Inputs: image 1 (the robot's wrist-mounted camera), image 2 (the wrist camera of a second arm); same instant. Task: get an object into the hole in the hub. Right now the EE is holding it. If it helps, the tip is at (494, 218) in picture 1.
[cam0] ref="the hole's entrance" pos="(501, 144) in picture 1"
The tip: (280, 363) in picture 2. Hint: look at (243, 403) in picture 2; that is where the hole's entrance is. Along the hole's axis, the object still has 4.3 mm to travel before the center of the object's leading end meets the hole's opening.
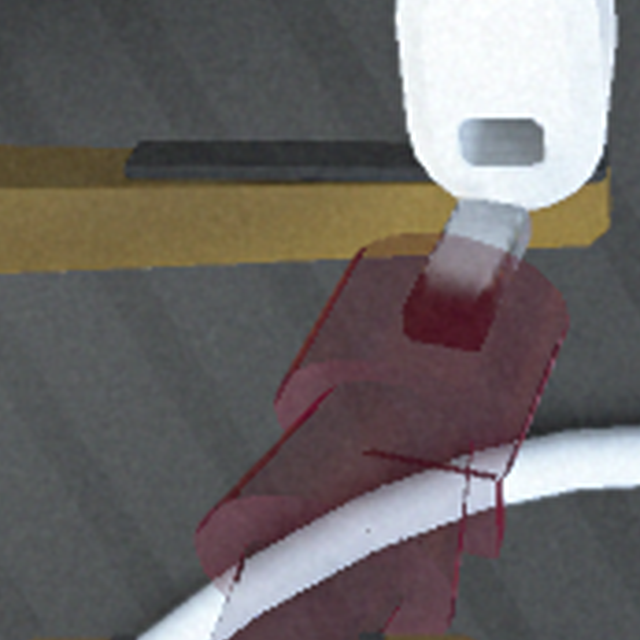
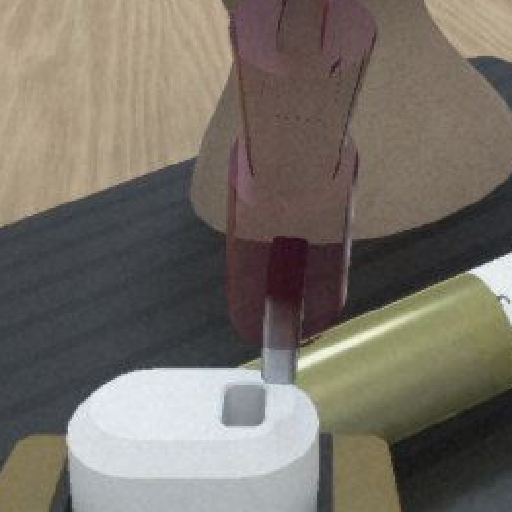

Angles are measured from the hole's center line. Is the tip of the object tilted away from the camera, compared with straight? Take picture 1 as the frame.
No
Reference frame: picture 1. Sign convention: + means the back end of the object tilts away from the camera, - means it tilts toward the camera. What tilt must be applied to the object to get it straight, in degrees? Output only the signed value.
-6
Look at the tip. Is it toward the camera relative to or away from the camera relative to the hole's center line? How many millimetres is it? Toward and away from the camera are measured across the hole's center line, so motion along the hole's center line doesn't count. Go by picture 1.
away, 3 mm
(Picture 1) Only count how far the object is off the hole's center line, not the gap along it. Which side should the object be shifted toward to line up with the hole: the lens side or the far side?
the lens side
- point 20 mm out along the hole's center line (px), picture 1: (466, 310)
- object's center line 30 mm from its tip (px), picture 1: (342, 533)
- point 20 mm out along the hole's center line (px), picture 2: (239, 197)
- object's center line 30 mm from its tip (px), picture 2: (300, 63)
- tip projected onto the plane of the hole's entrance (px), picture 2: (281, 405)
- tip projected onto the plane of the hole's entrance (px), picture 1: (501, 186)
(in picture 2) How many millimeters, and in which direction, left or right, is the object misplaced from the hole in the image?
3 mm, right
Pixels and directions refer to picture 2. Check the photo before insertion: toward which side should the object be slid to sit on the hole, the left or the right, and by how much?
The left, 3 mm
